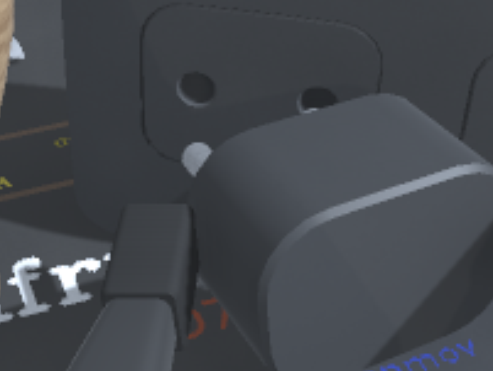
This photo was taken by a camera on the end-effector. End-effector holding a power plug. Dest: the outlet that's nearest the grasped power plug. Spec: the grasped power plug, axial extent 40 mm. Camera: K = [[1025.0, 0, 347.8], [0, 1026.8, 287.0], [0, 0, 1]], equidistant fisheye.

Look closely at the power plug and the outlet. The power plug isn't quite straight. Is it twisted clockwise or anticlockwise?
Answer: anticlockwise
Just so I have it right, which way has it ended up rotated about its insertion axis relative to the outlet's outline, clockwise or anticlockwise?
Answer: Anticlockwise
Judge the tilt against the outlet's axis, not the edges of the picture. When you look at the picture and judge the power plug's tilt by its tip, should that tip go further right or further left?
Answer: The tip should go further right.
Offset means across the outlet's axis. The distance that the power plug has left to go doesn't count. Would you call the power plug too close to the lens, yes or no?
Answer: No
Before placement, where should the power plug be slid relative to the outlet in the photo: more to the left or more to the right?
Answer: It should be slid more to the left.
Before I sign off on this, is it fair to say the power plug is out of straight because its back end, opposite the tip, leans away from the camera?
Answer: No
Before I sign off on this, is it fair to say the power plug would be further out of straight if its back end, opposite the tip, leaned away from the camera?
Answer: No
